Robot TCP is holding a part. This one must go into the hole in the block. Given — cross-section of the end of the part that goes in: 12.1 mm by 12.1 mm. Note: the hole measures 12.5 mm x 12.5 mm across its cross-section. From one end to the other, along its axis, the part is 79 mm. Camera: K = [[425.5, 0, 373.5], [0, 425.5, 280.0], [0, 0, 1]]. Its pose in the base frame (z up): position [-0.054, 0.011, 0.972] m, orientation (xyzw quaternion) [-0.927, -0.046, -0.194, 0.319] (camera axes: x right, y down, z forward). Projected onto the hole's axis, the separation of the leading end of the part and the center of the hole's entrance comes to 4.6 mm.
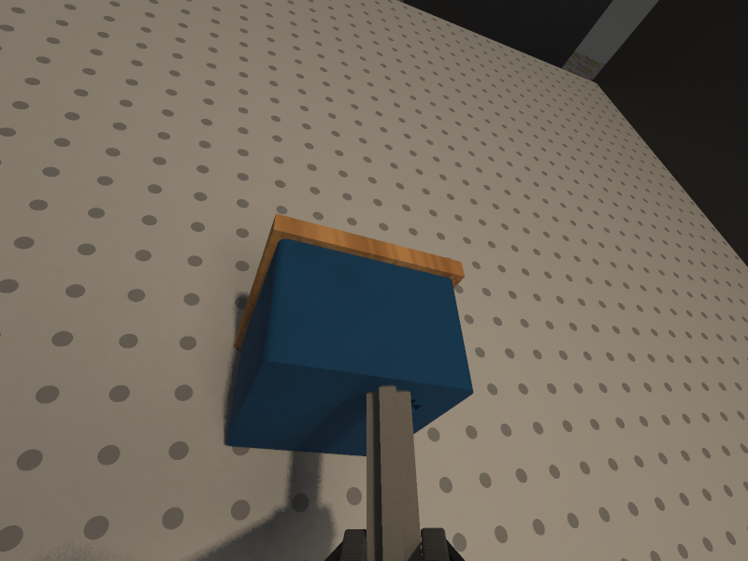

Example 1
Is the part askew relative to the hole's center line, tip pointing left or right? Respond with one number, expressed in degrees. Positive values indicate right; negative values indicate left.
1
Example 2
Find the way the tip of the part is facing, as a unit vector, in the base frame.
[0.03, 1.00, 0.00]
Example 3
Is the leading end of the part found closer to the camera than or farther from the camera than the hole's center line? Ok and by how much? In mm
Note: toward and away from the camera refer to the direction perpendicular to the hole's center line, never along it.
22.5 mm closer
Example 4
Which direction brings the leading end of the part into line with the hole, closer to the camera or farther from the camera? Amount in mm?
22.5 mm farther
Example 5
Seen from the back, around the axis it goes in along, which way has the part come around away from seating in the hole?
Counterclockwise
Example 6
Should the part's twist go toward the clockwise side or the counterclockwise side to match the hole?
clockwise
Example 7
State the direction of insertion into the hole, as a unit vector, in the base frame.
[0.00, 1.00, 0.00]
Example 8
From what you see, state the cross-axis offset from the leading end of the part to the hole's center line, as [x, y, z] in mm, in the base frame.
[13.4, 0.0, -18.5]
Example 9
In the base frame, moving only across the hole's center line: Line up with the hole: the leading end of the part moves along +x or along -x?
+x
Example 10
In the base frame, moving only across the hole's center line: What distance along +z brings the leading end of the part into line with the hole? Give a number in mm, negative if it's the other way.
-18.5
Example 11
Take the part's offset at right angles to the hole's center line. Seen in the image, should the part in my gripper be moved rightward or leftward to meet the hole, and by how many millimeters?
Rightward, 3.6 mm
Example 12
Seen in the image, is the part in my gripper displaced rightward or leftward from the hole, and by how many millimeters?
Leftward, 3.6 mm
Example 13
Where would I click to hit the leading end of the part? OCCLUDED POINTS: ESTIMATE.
(388, 393)
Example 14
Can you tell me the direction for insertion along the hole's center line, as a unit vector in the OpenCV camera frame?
[-0.04, -0.79, 0.61]
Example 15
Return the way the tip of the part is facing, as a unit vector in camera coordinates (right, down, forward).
[-0.01, -0.78, 0.62]
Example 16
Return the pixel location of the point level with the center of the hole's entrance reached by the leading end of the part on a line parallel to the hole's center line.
(387, 377)
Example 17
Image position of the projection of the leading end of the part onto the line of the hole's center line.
(402, 419)
